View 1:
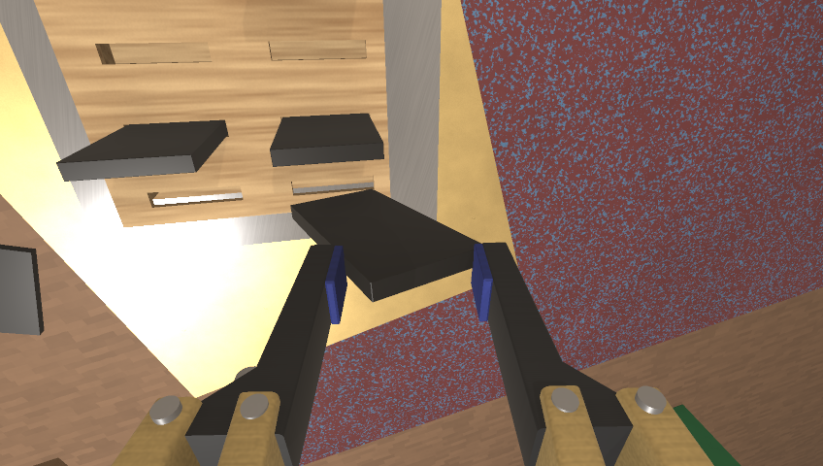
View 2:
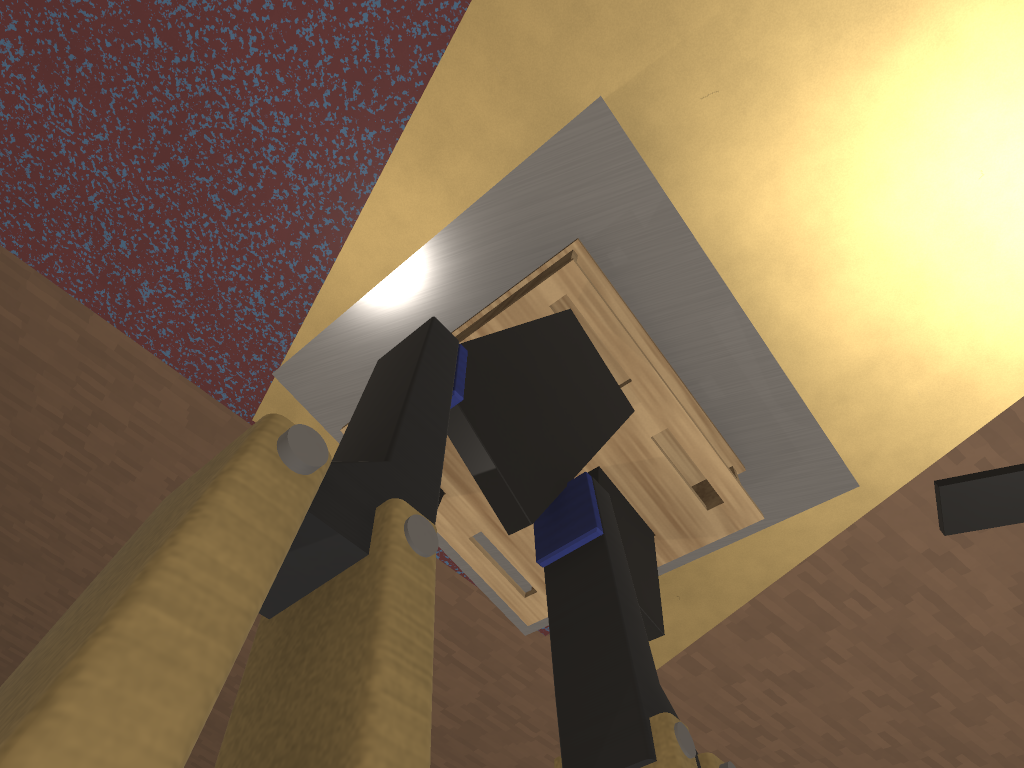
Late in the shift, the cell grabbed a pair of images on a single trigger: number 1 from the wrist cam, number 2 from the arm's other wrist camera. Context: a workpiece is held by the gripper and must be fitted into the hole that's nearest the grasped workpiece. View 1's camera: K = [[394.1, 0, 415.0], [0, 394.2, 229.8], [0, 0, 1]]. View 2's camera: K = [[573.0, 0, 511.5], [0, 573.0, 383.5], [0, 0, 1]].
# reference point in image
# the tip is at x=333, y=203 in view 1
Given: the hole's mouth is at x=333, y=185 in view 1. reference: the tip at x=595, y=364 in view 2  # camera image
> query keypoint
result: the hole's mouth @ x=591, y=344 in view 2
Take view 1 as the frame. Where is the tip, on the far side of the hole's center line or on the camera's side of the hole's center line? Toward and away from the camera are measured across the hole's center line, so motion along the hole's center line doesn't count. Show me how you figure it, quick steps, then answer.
View 1: tip at x=333, y=203, hole at x=333, y=185
View 2: tip at x=595, y=364, hole at x=591, y=344
Let g be the gap along the axis, d the offset away from view 1's camera, and s the offset to the right in view 1
s ≈ -0.6 mm
In view 1 it looks 7.8 mm out along the axis: 0.36 g + 0.93 d = 7.8
In view 2 it looks 6.2 mm out along the axis: 0.37 g - 0.56 d - 0.74 s = 6.2
Solving: g = 17.8 mm, d = 1.5 mm
Answer: Far side
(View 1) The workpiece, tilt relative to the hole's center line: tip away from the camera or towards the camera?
Away
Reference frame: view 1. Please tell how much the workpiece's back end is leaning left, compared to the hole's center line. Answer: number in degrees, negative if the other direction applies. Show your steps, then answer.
Tip at x=333, y=203
50 mm back along its center line: x=383, y=237
If it were straight, that would be at x=338, y=261
The difference has a component of 46.6 px right
At about 2.94 px/mm, that's 46.6 / 2.94 = 15.9 mm
Its back end leans asin(15.9 / 50) = 19° that way, so its tip points left
Answer: -19
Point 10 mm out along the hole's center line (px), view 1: x=334, y=193
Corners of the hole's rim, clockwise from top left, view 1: x=291, y=181, x=373, y=175, x=374, y=189, x=293, y=195
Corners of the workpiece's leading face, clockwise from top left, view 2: x=556, y=318, x=570, y=308, x=635, y=410, x=619, y=419
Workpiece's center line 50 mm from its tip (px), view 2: x=533, y=403
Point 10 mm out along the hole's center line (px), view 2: x=590, y=355
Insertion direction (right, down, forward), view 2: [0.15, -0.43, 0.89]
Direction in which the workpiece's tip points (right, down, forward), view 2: [0.43, -0.22, 0.88]
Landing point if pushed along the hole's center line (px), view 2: x=596, y=343
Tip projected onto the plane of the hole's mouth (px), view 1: x=332, y=188
